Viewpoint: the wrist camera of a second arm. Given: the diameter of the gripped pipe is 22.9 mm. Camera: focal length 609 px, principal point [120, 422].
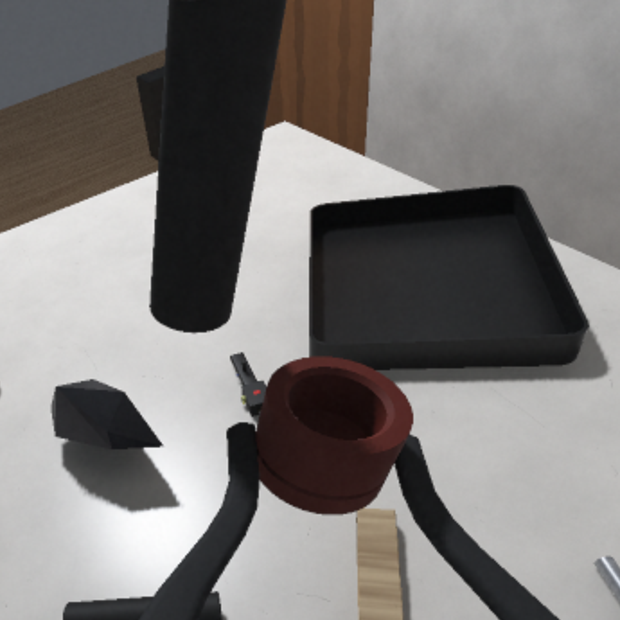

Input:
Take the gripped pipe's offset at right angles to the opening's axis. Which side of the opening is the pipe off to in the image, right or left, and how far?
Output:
Left, 42.0 mm
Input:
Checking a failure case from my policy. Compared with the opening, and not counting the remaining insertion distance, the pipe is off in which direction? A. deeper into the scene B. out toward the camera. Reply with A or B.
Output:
A
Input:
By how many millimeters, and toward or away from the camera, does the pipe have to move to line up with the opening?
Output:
24.8 mm toward the camera.
